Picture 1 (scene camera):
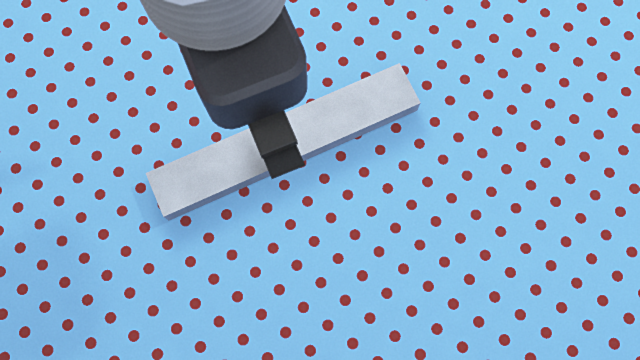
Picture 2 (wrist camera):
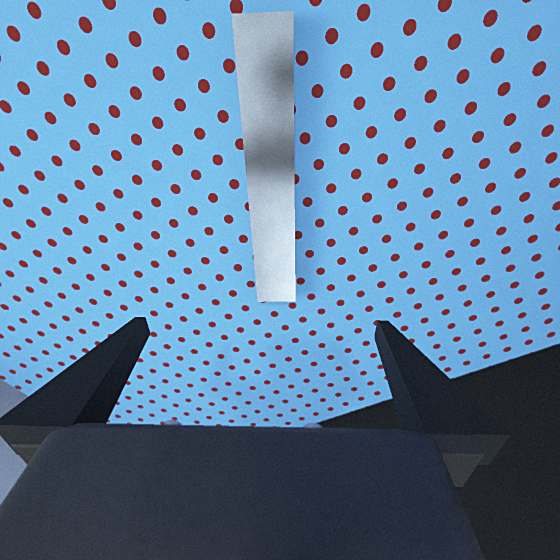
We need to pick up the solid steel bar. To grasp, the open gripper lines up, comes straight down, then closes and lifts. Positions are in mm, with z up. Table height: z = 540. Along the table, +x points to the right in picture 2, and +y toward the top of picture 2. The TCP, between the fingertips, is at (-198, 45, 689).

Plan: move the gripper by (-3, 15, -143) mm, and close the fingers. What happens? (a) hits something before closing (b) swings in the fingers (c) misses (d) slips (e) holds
e

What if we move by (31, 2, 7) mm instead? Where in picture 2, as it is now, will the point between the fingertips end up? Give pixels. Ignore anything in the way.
(336, 336)

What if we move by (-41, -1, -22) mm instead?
(180, 297)

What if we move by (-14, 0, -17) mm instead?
(234, 302)

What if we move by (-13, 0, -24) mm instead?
(239, 293)
